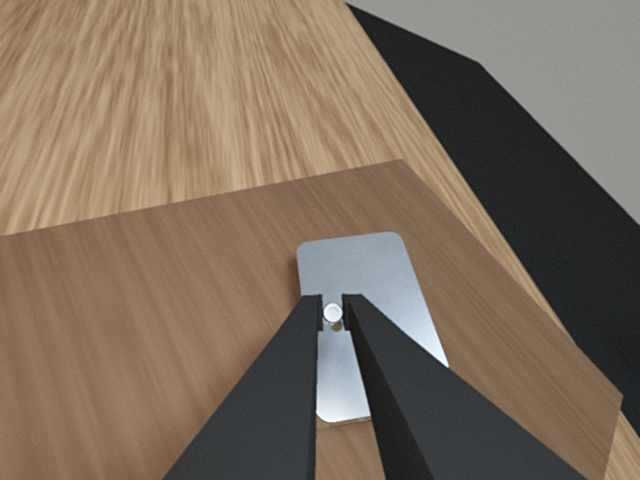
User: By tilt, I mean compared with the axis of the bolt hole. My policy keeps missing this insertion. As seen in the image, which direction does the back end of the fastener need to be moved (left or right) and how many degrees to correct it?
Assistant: Left, 2 degrees
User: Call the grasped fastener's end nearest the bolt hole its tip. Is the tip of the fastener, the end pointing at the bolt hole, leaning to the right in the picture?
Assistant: No
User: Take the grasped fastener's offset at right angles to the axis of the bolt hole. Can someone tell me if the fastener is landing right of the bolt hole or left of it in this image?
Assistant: It's landing left of it.
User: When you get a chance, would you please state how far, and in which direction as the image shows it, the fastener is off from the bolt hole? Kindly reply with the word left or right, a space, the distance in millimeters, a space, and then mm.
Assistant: left 3.3 mm
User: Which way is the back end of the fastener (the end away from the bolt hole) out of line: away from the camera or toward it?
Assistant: Toward it
